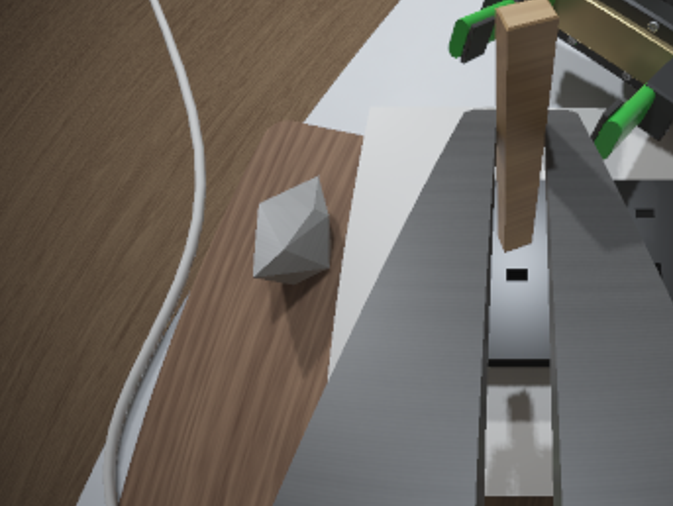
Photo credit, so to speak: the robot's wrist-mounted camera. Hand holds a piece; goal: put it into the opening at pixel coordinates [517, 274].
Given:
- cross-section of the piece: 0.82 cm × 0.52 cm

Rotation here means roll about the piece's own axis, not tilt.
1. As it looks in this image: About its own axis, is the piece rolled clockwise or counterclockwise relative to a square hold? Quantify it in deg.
Counterclockwise, 22 deg
